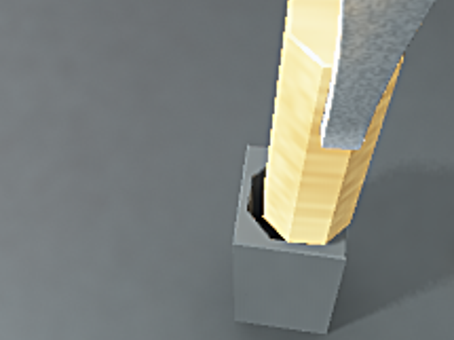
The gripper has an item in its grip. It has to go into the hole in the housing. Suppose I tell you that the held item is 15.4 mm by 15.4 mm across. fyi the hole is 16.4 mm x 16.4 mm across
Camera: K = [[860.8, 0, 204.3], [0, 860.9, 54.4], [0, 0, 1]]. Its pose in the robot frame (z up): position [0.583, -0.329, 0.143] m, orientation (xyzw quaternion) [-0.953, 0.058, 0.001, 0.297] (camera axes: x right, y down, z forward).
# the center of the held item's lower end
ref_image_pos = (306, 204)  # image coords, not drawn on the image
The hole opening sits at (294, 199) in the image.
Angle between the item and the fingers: 2°
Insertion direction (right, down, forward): [0.04, 0.57, 0.82]
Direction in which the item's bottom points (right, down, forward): [-0.01, 0.59, 0.81]
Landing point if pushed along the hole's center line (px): (305, 208)
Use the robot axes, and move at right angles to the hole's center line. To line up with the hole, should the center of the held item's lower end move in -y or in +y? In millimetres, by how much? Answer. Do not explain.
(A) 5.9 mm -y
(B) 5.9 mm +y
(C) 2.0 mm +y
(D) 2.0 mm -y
C
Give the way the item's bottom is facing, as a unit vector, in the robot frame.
[-0.04, -0.03, -1.00]
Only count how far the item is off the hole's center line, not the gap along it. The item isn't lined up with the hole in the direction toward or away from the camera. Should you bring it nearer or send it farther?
Farther
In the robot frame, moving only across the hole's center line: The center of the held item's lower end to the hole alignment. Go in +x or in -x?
-x
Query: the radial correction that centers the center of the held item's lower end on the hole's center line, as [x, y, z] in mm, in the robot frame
[-1.7, 2.0, 0.0]
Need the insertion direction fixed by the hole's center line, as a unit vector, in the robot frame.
[0.00, 0.00, -1.00]
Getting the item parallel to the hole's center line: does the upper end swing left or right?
Left
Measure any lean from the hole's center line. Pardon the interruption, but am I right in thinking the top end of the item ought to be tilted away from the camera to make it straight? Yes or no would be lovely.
No
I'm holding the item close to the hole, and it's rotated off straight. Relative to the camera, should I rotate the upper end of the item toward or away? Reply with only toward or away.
toward
